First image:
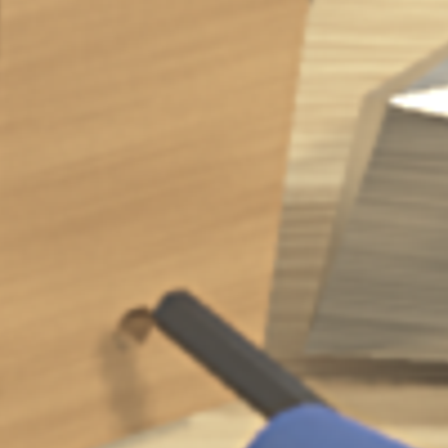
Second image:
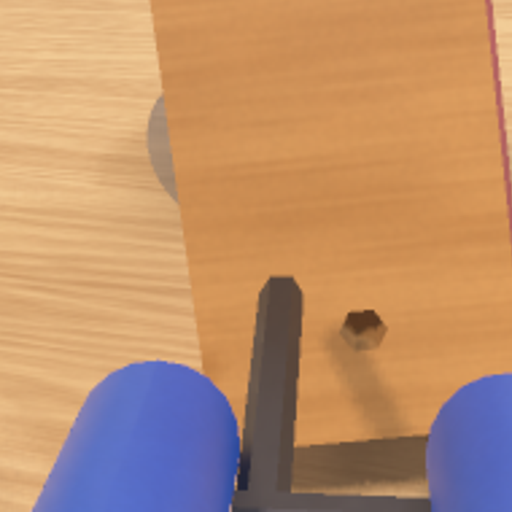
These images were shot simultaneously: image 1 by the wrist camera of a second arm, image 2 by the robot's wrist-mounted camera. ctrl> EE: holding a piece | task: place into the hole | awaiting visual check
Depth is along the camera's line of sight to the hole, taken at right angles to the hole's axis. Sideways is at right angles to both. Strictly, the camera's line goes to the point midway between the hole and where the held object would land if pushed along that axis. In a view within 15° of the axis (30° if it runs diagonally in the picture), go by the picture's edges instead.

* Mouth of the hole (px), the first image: (134, 328)
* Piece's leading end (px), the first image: (169, 307)
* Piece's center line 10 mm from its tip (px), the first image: (249, 373)
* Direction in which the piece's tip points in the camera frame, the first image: [-0.51, -0.55, 0.66]
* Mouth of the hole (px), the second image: (363, 330)
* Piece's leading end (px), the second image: (281, 292)
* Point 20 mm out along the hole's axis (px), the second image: (363, 444)
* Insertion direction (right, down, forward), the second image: [0.04, -0.19, 0.98]
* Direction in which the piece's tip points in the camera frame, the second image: [0.04, -0.23, 0.97]
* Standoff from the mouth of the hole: 11.3 mm
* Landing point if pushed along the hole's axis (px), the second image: (287, 238)
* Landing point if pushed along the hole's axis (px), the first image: (84, 242)
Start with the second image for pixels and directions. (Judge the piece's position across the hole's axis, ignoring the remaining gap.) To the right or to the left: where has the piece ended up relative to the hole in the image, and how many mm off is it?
To the left, 7.4 mm
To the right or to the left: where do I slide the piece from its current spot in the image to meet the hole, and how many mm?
To the right, 7.4 mm
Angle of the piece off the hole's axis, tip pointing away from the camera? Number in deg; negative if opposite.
-2
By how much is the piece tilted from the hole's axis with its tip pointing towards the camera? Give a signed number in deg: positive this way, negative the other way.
2
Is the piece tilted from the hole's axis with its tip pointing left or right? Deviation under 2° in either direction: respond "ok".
ok
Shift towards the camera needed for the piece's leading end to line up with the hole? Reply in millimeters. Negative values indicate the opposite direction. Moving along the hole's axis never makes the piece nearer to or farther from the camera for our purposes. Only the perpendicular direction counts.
-8.6
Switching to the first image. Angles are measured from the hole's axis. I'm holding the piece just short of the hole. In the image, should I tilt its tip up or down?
Down
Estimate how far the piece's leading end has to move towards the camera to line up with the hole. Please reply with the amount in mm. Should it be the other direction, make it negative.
-10.9
